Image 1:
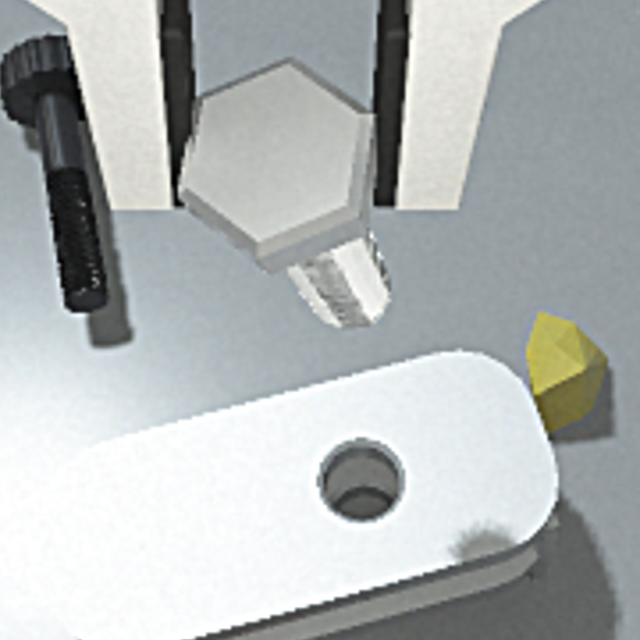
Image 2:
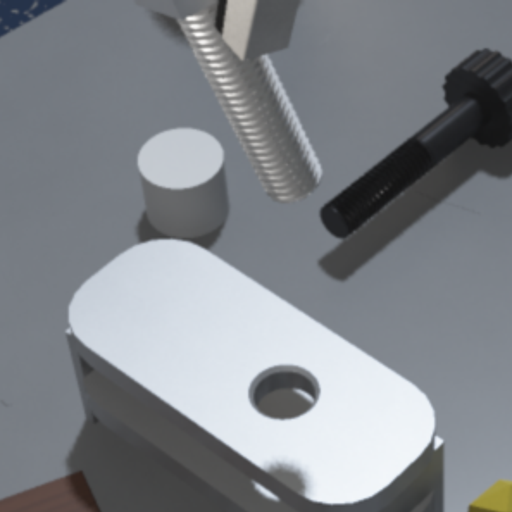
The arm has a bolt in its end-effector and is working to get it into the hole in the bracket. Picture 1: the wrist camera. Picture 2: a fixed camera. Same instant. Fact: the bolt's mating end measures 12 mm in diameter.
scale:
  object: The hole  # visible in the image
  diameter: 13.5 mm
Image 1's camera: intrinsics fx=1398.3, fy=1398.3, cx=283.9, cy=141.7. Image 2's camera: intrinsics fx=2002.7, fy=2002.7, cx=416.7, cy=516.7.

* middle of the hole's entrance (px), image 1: (361, 480)
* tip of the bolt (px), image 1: (350, 289)
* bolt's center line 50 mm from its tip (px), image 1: (294, 188)
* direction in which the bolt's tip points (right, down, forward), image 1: [0.17, 0.32, 0.93]
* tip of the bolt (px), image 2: (293, 181)
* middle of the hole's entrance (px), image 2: (284, 392)
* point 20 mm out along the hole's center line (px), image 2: (277, 330)
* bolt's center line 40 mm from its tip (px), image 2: (221, 34)
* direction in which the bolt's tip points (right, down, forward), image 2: [0.27, 0.51, 0.82]
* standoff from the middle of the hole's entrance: 59.3 mm
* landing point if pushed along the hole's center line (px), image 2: (311, 378)
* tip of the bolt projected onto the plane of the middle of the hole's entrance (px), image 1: (362, 442)

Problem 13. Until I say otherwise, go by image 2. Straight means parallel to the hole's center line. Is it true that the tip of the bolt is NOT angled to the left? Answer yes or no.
yes

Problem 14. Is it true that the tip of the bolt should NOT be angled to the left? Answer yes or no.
no

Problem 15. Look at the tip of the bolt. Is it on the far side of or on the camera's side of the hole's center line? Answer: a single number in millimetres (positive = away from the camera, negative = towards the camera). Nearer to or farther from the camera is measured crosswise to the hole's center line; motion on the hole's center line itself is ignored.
3.0

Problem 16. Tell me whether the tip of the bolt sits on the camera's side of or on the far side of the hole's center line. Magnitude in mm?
far side, 3.0 mm

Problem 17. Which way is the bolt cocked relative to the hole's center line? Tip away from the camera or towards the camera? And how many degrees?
away, 2 deg

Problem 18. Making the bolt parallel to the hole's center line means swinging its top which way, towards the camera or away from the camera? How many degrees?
away, 2 deg

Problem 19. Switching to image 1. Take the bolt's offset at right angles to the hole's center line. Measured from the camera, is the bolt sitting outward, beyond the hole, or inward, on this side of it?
Outward
